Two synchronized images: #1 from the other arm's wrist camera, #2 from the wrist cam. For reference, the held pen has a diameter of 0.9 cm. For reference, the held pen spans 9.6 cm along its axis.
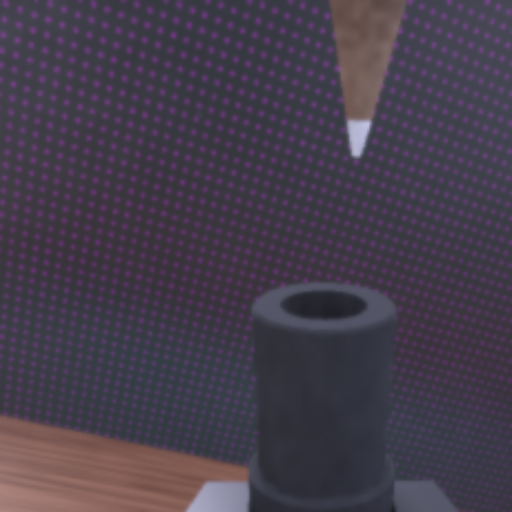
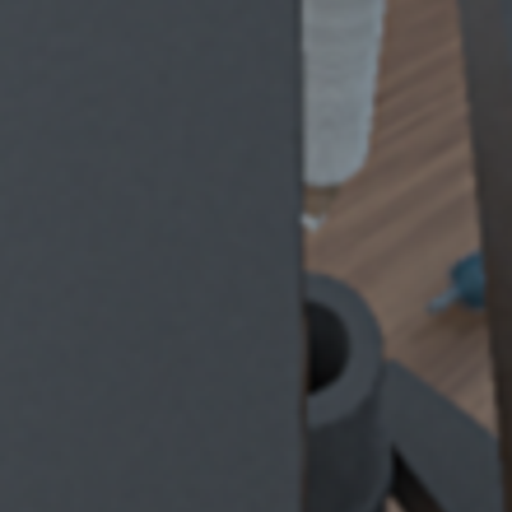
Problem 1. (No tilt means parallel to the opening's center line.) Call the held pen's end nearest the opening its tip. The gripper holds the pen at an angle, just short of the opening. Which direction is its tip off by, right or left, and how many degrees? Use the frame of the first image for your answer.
Left, 2 degrees
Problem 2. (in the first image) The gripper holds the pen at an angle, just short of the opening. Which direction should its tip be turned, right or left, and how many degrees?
Right, 2 degrees
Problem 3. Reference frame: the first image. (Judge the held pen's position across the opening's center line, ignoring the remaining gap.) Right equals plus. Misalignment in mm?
3.3 mm
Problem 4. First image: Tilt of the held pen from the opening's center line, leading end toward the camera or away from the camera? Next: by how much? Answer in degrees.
away, 1°
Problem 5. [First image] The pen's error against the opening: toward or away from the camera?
Away
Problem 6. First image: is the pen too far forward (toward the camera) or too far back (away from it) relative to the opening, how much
too far back, 2.8 mm
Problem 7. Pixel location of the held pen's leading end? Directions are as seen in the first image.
[356, 155]
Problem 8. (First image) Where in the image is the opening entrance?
[324, 304]
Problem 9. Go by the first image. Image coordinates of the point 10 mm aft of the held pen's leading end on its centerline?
[364, 47]
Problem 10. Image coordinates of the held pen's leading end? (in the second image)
[313, 226]
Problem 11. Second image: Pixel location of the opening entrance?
[301, 346]
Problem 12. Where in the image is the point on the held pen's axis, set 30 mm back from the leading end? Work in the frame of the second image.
[329, 37]
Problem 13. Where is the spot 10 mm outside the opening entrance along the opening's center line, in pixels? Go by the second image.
[301, 295]
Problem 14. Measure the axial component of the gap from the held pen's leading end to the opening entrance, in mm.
15.6 mm
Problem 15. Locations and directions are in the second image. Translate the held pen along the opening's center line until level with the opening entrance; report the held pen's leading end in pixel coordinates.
[312, 308]
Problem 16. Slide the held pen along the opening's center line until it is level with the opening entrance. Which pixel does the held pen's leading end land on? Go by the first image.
[351, 297]
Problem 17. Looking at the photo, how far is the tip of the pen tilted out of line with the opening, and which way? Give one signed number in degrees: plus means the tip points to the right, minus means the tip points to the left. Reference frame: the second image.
-3°
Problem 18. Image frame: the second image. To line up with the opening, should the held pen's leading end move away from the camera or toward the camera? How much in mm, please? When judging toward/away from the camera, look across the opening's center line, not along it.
toward, 4.1 mm
